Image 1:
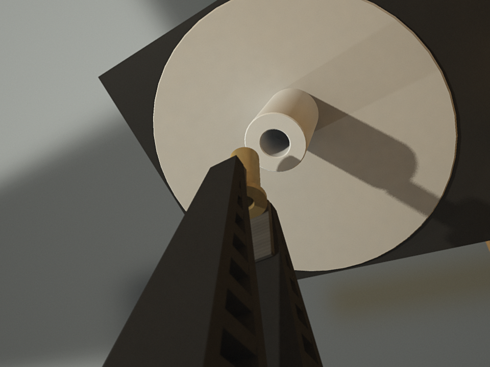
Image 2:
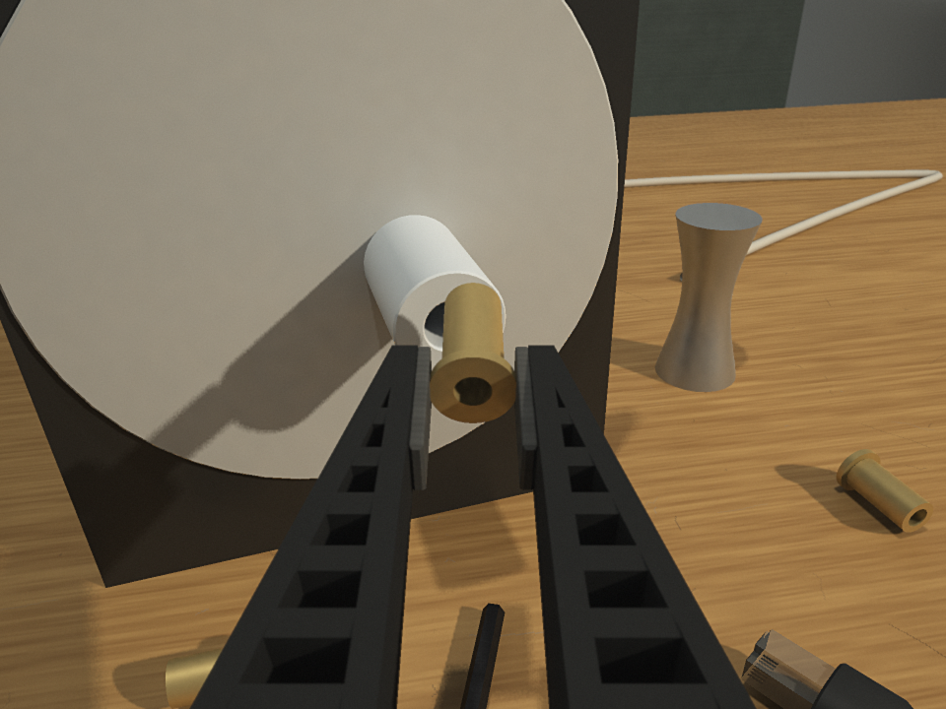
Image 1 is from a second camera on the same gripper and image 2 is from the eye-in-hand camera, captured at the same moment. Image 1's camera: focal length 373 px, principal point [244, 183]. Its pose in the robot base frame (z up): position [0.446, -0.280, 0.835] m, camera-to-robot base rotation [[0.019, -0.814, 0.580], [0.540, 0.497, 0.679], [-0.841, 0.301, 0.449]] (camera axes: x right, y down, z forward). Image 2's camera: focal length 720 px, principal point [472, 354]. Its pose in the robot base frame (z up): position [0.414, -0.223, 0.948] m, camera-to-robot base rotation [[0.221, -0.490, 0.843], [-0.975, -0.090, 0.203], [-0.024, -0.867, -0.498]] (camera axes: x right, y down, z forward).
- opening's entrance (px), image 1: [274, 143]
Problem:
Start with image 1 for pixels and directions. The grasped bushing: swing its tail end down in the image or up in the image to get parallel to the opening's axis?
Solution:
up
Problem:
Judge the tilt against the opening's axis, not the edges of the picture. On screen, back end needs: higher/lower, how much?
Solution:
Higher, 10°
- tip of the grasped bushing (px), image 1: [244, 159]
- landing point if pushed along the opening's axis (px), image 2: [457, 284]
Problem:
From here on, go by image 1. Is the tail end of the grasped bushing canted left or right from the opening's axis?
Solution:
right
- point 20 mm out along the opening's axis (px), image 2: [481, 376]
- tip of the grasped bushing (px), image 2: [473, 306]
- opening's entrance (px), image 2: [451, 326]
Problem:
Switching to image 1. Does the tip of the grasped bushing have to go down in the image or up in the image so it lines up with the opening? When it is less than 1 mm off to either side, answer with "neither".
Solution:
up
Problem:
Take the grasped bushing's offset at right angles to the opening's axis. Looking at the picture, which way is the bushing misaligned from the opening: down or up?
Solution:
Down
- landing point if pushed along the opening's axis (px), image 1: [252, 148]
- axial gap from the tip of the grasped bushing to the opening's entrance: 10.2 mm
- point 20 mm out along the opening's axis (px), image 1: [261, 167]
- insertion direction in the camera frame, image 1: [0.28, -0.46, 0.84]
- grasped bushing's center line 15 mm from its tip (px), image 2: [473, 359]
